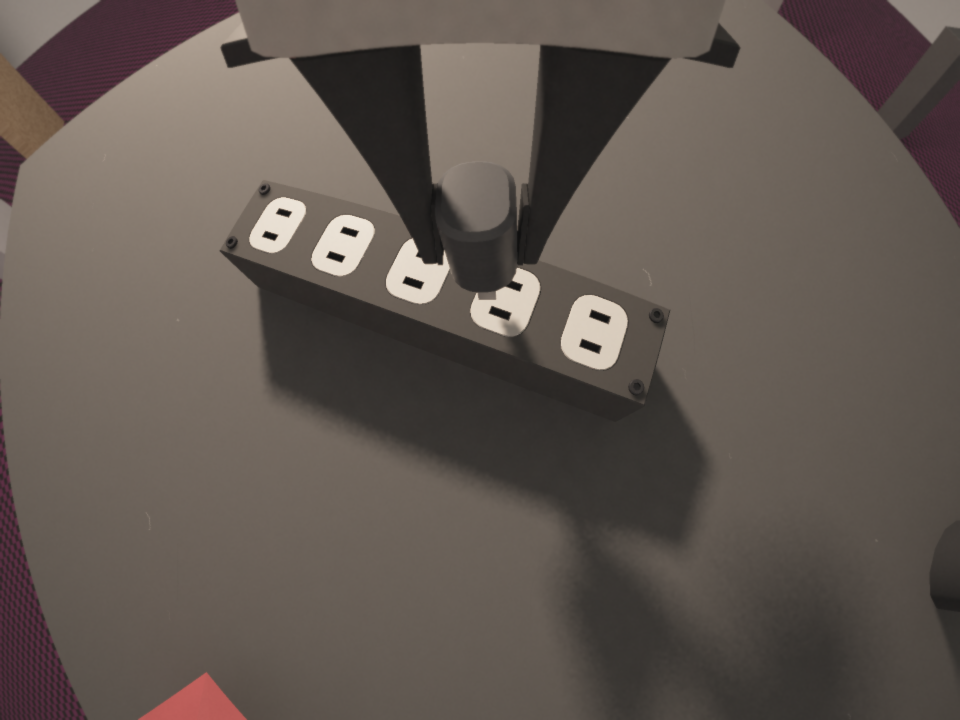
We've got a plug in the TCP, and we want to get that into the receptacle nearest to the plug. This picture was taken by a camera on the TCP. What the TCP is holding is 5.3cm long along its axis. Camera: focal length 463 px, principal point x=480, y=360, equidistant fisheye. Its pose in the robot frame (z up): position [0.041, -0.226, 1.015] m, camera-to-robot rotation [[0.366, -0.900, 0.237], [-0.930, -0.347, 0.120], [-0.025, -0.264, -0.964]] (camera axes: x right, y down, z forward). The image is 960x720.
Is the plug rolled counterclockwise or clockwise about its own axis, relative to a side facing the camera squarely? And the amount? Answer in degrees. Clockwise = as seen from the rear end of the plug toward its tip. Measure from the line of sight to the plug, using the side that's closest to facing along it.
clockwise, 7°
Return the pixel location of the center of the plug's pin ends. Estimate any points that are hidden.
x=487, y=282
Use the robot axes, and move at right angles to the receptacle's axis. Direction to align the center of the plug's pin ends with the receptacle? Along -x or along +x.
+x
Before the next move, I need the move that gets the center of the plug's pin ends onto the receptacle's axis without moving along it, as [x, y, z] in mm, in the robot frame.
[1.2, -7.0, 0.0]
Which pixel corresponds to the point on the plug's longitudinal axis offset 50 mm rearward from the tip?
x=475, y=200
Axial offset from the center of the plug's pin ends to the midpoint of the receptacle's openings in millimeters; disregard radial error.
11.9 mm
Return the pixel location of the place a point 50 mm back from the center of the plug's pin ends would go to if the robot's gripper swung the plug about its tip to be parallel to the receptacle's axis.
x=485, y=203
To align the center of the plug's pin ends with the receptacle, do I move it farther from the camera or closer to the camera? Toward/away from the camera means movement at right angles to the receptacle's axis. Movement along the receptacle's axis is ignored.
closer
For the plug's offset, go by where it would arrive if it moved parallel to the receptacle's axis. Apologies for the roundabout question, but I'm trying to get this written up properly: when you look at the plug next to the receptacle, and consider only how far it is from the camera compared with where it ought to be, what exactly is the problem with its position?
It's too far from the camera
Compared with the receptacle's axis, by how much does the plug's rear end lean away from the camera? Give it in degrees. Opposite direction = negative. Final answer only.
1
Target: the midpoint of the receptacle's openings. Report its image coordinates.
x=505, y=298
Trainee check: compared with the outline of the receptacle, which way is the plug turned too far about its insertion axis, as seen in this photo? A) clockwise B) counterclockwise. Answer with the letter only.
B
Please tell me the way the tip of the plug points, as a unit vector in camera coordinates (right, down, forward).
[0.08, 0.28, 0.96]
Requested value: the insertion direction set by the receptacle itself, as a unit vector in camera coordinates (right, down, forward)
[0.03, 0.26, 0.96]
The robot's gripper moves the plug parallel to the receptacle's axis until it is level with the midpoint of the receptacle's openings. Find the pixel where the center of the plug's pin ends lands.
x=487, y=295
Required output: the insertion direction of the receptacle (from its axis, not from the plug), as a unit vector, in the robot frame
[0.00, 0.00, -1.00]
